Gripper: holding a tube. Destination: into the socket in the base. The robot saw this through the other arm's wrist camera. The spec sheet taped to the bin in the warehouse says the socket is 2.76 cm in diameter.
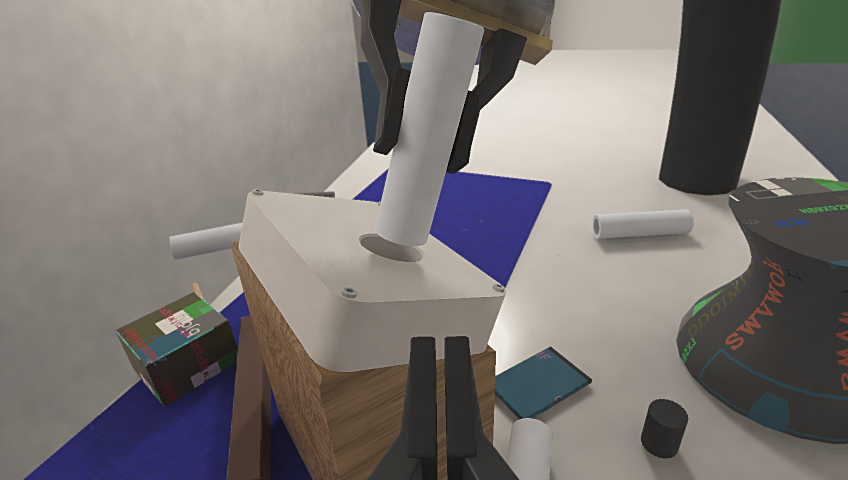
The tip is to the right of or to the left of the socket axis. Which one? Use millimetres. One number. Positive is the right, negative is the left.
+2.1
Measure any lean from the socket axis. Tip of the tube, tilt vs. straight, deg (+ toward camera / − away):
-2°
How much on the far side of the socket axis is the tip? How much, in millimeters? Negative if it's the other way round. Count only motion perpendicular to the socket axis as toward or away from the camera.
-8.8
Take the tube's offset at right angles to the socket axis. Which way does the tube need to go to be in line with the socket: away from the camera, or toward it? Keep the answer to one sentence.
It needs to go away from the camera.
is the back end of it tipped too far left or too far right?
left
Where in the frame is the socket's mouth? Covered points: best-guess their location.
[392, 247]
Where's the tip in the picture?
[400, 234]
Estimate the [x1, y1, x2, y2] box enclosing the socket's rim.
[360, 234, 423, 260]
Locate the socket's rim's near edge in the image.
[389, 257]
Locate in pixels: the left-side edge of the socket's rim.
[361, 238]
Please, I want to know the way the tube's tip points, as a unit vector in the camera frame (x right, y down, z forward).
[-0.24, 0.91, 0.33]
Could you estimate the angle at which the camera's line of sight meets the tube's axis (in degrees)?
71°
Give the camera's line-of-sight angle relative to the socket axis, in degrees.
71°
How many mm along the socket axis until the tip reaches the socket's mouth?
9.1 mm
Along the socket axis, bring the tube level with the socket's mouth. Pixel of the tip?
[395, 255]
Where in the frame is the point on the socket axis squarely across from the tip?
[397, 227]
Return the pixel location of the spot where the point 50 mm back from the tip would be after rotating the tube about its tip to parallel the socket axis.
[435, 113]
